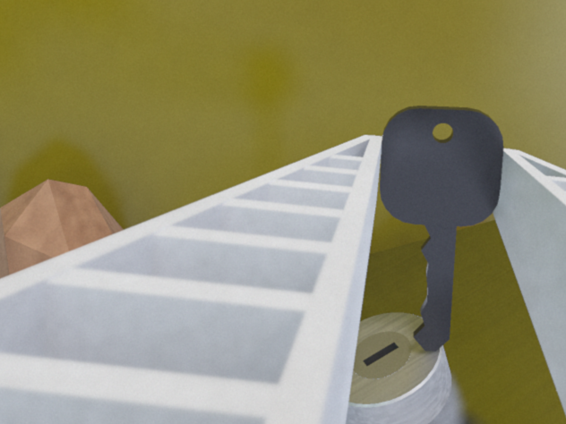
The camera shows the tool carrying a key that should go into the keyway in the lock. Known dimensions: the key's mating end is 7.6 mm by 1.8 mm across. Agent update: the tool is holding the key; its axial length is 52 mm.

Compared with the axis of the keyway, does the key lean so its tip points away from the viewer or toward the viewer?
toward
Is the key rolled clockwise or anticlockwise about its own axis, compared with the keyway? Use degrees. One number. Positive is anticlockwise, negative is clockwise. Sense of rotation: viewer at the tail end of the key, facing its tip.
-29
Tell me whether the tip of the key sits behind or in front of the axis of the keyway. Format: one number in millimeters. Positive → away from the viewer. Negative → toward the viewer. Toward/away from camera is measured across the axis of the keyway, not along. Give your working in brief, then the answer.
Tip at x=430, y=348, keyway at x=380, y=354
Gap along the axis ≈ 0.6 mm
Pushed straight in, it lands at x=430, y=350
Its miss has a component of 12.9 px toward the viewer
Scale that way ≈ 3.32 px/mm
Offset = 12.9 / 3.32 = 3.9 mm
Final answer: -3.9
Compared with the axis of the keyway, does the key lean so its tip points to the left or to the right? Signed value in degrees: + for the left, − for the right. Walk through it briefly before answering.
Tip at x=430, y=348
50 mm back along its center line: x=443, y=118
If it were straight, that would be at x=369, y=136
The difference has a component of 79.2 px to the right
At about 5.23 px/mm, that's 79.2 / 5.23 = 15.1 mm
Its tail end leans asin(15.1 / 50) = 18° that way, so its tip points to the left
Final answer: 18
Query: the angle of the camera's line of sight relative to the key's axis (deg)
56
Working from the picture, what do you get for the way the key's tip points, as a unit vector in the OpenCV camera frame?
[-0.03, 0.98, 0.19]
